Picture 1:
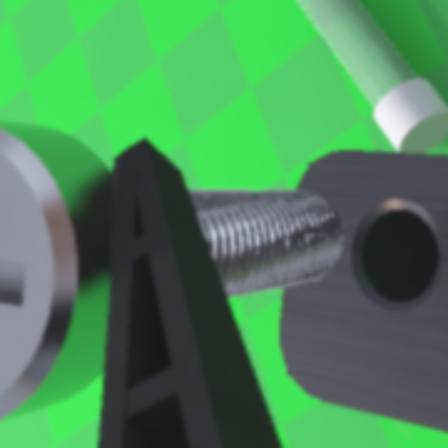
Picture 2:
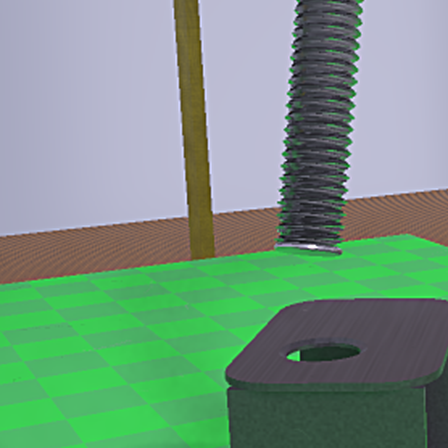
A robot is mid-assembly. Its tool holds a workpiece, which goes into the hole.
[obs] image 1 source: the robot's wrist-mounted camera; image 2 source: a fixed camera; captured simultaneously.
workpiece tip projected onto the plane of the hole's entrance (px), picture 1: (380, 244)
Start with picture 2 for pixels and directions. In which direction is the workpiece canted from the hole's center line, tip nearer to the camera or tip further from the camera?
nearer
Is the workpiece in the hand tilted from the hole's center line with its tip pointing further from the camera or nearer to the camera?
nearer
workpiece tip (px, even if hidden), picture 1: (302, 235)
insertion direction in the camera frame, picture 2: [0.02, 0.98, 0.18]
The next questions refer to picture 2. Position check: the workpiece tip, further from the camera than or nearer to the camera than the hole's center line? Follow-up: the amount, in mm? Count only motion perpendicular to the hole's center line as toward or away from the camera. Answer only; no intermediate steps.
nearer, 4 mm
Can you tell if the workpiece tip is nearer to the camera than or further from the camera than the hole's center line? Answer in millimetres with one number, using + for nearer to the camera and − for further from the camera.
4
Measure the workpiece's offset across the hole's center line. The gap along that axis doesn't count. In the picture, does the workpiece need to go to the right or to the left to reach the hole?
It needs to go to the right.
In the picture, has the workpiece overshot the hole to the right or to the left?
It has overshot to the left.
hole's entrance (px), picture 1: (396, 254)
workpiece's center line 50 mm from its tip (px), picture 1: (200, 245)
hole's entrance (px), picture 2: (323, 348)
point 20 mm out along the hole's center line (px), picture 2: (320, 281)
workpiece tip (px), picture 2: (308, 252)
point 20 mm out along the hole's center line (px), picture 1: (344, 249)
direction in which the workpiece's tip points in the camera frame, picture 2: [-0.07, 0.99, -0.12]
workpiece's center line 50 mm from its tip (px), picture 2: (323, 80)
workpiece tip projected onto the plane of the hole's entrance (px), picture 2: (313, 353)
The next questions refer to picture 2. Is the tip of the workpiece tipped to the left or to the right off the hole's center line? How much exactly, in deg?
left, 7.7°
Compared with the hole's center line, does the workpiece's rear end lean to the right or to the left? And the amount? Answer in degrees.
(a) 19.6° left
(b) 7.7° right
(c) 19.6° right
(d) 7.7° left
b
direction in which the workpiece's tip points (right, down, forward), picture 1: [0.44, 0.13, 0.89]
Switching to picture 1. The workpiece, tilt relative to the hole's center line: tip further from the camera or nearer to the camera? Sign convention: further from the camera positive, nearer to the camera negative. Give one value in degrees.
17.6
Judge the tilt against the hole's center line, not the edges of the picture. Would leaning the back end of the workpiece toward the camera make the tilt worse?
Yes
